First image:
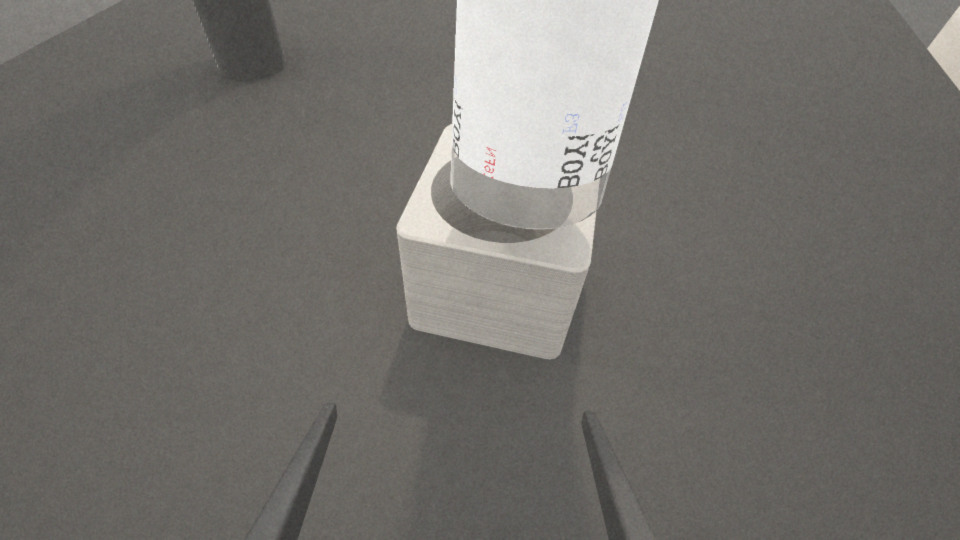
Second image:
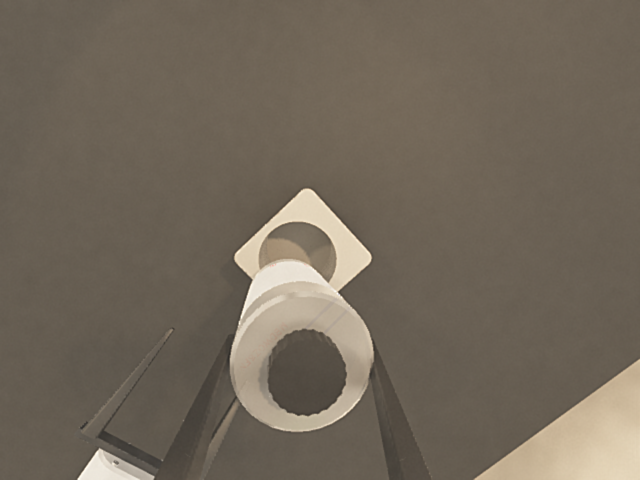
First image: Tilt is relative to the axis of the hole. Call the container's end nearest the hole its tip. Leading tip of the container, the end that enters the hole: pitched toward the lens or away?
Toward the lens
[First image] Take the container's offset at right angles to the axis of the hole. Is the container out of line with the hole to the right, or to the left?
right
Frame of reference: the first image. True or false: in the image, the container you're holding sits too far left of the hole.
False
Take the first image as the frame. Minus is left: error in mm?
10.5 mm
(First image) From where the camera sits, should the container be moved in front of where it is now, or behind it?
behind
